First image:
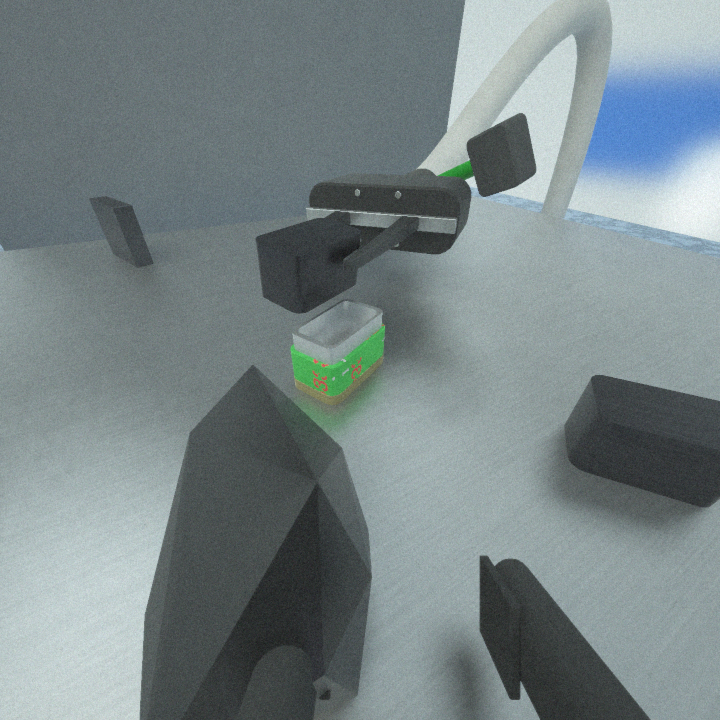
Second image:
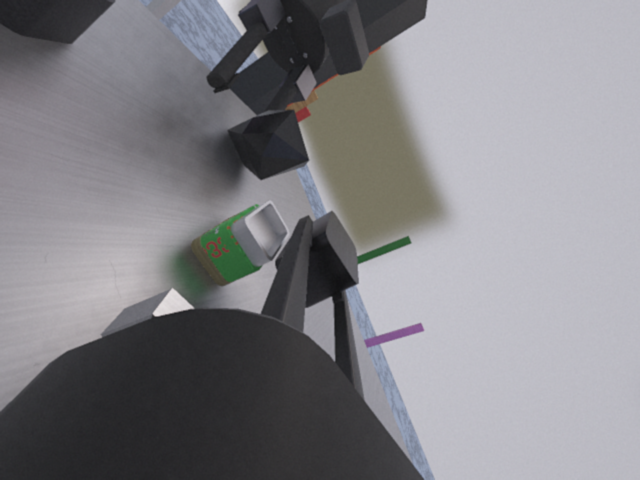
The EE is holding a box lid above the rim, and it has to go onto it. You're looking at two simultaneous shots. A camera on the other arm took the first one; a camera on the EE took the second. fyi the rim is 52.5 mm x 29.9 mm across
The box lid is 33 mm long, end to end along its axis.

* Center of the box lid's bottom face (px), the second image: (300, 266)
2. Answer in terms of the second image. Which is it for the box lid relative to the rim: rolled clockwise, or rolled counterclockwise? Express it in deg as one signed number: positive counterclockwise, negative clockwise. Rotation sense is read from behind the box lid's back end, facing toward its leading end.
-1
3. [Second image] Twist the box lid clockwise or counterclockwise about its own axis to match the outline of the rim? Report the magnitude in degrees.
1 degree counterclockwise
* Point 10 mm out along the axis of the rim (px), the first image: (339, 305)
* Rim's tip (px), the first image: (339, 320)
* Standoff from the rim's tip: 0.84 cm
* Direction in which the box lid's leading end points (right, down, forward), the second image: [-0.84, 0.47, 0.28]
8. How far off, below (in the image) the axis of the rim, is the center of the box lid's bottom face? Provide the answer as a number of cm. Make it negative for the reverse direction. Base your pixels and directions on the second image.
+3.15
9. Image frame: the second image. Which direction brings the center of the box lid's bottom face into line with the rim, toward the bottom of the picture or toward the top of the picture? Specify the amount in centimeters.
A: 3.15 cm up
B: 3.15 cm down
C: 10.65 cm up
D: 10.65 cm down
A
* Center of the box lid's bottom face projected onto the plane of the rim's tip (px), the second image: (289, 270)
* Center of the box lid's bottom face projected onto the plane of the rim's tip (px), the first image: (313, 300)
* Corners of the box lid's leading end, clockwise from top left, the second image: (294, 230), (319, 267), (307, 313), (271, 264)
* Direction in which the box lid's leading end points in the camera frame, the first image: [-0.08, 0.76, 0.65]
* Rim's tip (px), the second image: (270, 227)
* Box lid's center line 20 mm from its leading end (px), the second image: (325, 252)
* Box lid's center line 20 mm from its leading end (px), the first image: (311, 257)
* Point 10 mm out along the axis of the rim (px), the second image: (283, 221)
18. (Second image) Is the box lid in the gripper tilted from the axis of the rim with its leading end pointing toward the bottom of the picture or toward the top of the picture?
Down
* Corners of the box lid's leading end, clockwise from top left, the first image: (257, 294), (321, 265), (360, 282), (300, 316)
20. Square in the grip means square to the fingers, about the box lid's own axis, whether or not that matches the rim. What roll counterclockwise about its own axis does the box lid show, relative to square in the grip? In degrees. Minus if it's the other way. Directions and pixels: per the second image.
-12
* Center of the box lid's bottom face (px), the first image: (312, 288)
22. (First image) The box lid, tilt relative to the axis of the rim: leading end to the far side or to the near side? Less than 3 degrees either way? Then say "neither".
Far side
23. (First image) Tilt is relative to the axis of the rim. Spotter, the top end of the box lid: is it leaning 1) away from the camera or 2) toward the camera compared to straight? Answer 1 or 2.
2
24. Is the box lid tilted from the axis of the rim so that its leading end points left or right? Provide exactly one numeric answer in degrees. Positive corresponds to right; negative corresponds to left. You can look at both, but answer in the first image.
-4
